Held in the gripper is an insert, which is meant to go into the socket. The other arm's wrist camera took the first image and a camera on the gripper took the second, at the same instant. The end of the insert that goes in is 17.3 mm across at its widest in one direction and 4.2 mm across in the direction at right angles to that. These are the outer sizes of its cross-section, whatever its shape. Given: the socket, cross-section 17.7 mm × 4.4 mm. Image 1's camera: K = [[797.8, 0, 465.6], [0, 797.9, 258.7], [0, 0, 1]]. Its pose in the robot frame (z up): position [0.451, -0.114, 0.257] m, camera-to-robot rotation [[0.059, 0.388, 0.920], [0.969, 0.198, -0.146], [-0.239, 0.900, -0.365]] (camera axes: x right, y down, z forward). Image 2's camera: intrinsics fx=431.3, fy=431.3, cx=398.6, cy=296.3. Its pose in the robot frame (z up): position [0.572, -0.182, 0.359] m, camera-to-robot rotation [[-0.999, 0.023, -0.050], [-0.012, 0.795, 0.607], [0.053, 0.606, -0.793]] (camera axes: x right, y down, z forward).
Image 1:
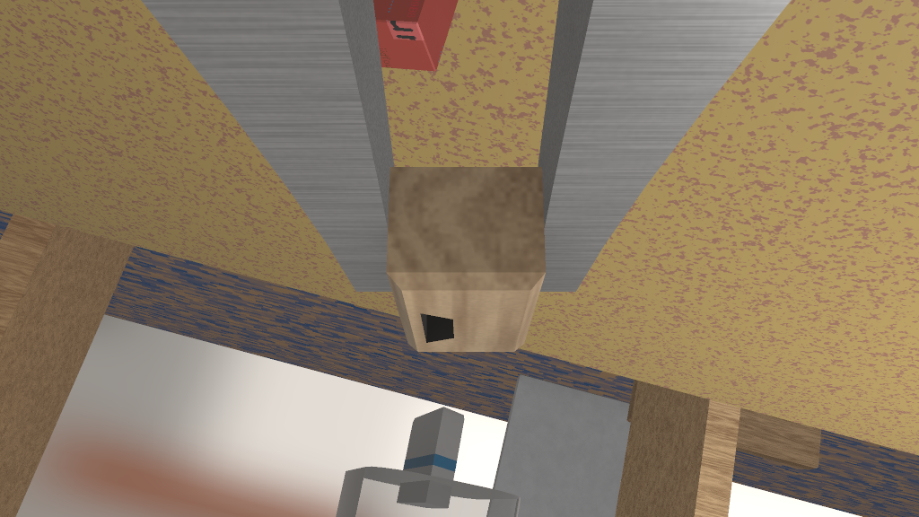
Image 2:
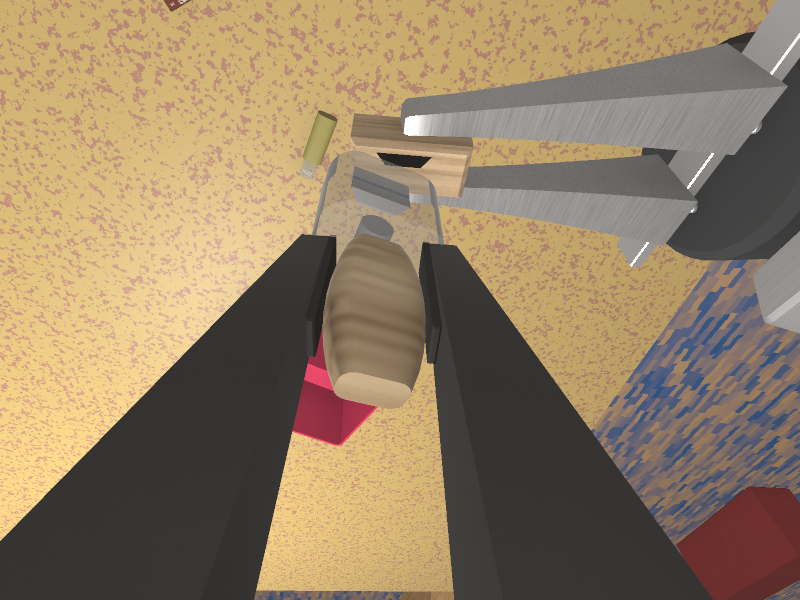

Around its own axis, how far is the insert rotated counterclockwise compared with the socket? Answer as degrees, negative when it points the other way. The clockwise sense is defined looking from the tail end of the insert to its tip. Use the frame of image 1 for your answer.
-18
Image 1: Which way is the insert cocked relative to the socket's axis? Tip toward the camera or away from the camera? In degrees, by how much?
Away, 1 deg
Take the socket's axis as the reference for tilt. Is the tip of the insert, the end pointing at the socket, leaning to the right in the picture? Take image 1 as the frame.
Yes
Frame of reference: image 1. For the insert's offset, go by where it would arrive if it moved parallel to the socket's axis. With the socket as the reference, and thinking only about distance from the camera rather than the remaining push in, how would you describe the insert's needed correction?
Closer to the camera
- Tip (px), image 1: [440, 415]
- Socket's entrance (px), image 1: [438, 329]
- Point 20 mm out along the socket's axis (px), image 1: [436, 469]
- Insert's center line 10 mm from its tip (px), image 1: [428, 483]
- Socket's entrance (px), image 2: [403, 160]
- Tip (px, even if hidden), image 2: [379, 181]
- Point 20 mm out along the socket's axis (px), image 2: [402, 201]
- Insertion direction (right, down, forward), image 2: [0.02, -0.78, 0.63]
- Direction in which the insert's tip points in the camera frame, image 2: [-0.02, -0.65, 0.76]
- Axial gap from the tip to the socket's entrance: 11.6 mm
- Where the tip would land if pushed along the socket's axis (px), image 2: [381, 159]
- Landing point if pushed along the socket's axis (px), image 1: [441, 340]
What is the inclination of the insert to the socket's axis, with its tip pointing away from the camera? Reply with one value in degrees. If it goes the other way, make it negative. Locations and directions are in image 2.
10
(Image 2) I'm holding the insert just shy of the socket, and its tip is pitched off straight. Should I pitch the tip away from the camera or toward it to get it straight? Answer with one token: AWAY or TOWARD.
TOWARD
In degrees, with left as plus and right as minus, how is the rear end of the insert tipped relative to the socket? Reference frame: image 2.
-2°
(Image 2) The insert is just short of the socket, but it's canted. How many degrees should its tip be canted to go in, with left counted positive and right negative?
-2°
